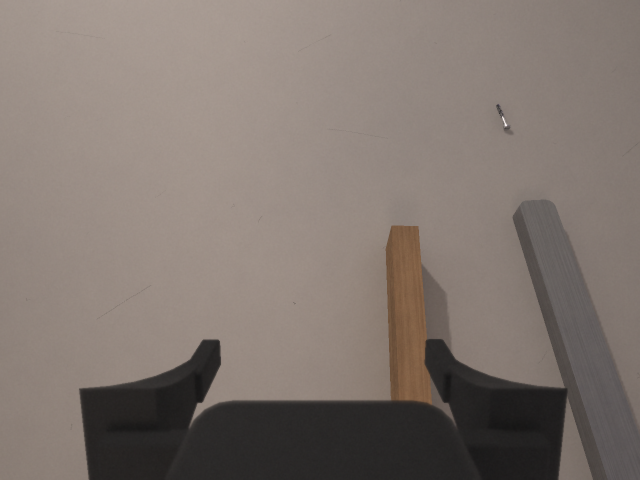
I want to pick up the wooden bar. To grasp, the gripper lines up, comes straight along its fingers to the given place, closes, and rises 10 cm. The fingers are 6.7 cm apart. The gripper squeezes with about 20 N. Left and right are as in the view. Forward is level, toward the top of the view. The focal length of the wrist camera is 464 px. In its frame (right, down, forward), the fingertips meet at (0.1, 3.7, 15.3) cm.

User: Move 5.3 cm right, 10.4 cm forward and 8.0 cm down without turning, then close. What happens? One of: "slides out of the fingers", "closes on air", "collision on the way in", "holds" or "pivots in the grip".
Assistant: closes on air

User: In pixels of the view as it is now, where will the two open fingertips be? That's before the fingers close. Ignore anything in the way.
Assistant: (354, 214) and (468, 214)

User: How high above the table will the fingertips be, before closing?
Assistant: 4.8 cm

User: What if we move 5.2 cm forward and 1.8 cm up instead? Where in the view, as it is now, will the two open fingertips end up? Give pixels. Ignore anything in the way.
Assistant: (226, 190) and (418, 190)

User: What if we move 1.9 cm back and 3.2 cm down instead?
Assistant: (231, 428) and (414, 428)
